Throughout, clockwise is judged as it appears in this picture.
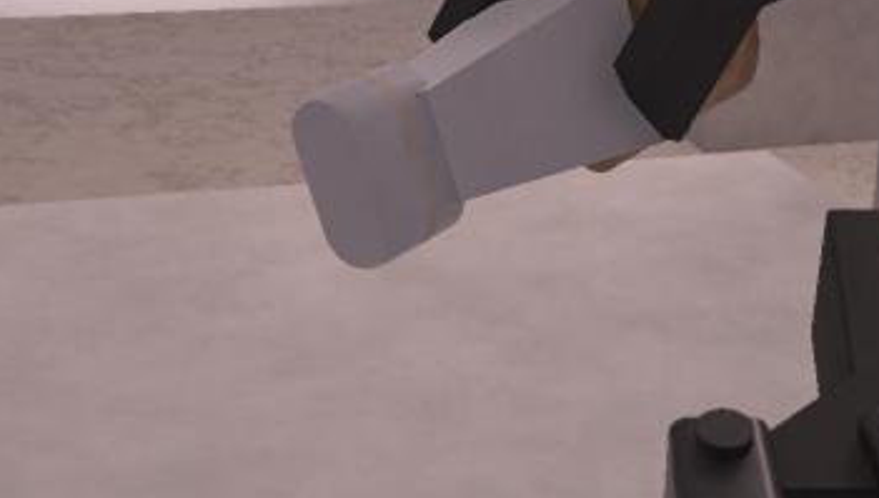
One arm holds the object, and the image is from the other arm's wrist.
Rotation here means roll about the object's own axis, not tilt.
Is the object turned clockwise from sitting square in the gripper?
No
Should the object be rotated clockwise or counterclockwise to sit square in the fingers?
Clockwise
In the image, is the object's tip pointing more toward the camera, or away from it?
Toward
